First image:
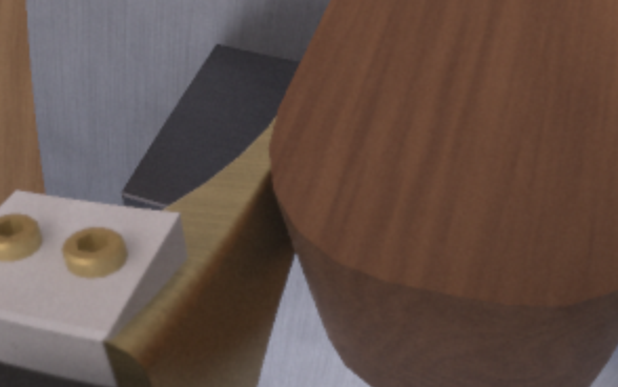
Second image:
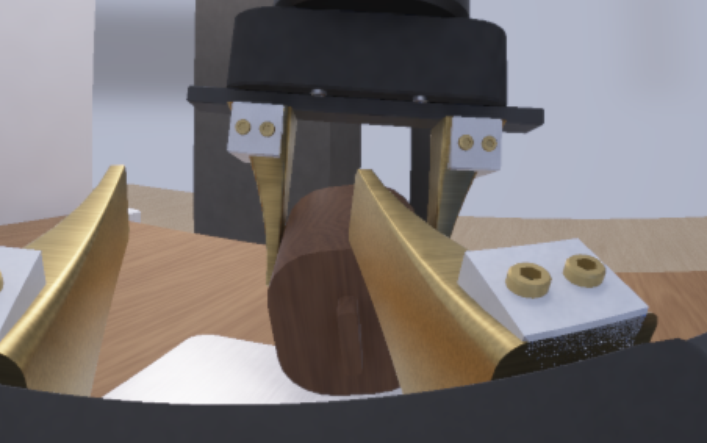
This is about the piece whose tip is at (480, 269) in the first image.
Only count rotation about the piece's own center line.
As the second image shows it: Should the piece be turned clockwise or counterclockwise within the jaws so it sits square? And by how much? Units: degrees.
11° clockwise
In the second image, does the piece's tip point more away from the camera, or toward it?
Toward
